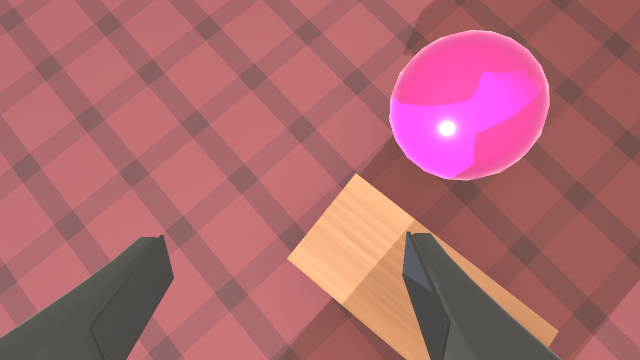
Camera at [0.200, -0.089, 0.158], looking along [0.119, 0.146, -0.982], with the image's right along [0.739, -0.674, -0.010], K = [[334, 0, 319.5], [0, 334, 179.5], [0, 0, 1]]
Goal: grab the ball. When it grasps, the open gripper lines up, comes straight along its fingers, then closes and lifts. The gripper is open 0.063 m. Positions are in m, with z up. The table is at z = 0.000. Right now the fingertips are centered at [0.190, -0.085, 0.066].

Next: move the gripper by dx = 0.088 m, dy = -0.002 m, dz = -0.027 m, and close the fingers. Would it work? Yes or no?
Yes
